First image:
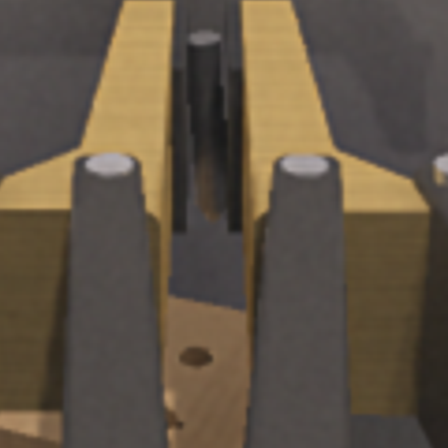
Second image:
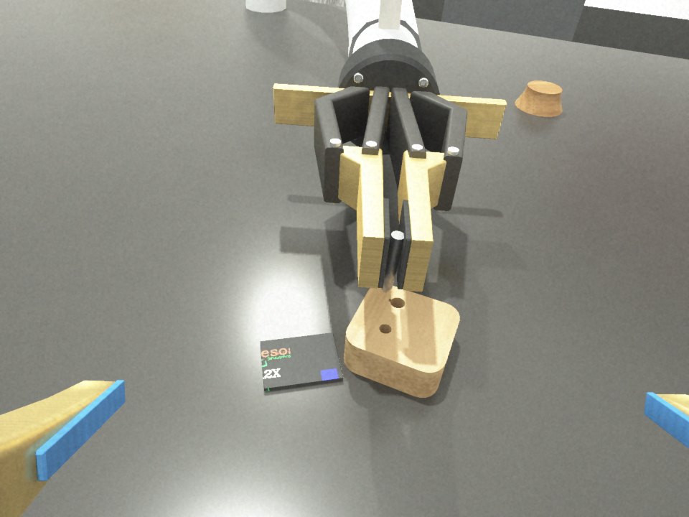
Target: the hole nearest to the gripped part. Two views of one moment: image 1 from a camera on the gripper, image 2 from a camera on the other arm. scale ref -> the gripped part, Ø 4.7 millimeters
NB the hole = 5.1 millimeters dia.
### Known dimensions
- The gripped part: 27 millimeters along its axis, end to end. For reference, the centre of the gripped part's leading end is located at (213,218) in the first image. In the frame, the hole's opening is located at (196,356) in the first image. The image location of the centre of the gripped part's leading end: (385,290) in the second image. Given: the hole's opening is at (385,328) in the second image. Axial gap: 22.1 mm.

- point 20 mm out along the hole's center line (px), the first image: (195,233)
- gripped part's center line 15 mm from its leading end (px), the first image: (207,120)
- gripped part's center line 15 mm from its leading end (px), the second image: (392,261)
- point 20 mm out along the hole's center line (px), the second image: (391,294)
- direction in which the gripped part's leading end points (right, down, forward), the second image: [-0.11, 0.75, 0.66]
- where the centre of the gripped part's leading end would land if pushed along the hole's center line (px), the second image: (379,329)
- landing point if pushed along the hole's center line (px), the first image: (213,354)

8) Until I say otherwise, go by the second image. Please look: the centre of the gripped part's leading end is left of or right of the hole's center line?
left

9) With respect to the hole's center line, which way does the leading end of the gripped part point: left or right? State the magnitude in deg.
3° left

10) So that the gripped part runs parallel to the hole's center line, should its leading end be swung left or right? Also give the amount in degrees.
3° right

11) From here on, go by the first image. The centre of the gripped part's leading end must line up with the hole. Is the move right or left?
left

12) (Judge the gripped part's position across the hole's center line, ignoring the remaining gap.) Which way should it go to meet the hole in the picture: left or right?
Left
